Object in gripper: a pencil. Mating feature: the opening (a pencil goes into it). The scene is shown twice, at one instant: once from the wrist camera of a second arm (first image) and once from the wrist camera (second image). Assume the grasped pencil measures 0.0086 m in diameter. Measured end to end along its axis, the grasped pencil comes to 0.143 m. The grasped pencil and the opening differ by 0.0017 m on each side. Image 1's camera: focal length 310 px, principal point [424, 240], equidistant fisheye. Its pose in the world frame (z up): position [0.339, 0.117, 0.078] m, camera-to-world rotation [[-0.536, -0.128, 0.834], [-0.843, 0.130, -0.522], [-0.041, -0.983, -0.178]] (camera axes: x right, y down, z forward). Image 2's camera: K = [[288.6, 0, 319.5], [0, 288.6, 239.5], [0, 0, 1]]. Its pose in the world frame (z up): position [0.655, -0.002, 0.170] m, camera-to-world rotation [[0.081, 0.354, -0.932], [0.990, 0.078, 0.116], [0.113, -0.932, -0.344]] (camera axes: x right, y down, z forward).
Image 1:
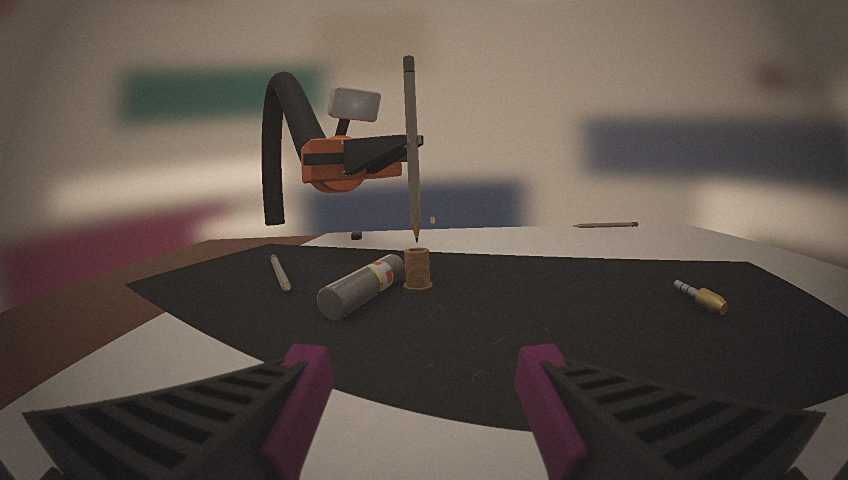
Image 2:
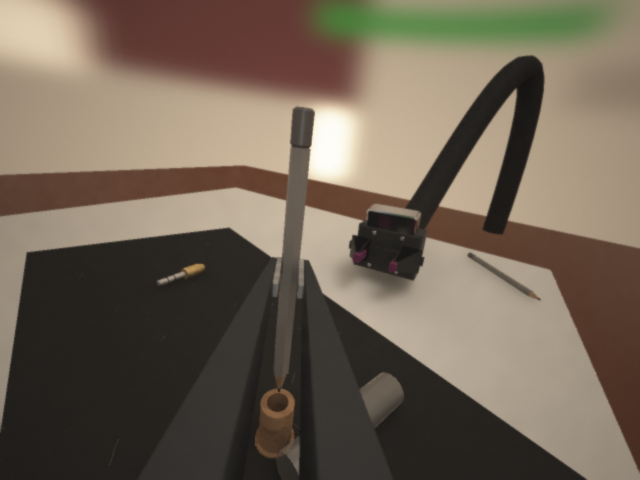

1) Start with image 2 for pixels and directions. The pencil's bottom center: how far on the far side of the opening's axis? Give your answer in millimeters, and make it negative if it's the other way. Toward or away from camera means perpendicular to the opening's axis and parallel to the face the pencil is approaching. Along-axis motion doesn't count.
1.5
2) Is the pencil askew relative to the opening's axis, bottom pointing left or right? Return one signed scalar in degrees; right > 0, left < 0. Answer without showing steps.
0
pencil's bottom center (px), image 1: [416, 242]
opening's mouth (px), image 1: [416, 249]
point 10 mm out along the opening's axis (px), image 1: [415, 236]
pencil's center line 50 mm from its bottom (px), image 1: [413, 175]
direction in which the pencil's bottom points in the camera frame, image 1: [0.05, 0.98, 0.17]
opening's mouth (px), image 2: [277, 402]
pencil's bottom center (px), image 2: [278, 391]
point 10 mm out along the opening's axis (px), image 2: [279, 388]
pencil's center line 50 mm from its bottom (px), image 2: [285, 315]
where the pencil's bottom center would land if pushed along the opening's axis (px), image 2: [278, 399]
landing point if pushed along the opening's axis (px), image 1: [417, 250]
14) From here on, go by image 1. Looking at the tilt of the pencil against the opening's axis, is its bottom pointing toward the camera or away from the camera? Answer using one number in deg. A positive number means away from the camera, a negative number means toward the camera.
0
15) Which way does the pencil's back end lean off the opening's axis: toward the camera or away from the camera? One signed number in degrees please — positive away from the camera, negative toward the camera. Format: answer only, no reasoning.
0
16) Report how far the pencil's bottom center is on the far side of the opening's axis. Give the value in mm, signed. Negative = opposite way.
-1.4
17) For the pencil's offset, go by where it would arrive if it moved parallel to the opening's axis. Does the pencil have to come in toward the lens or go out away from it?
out
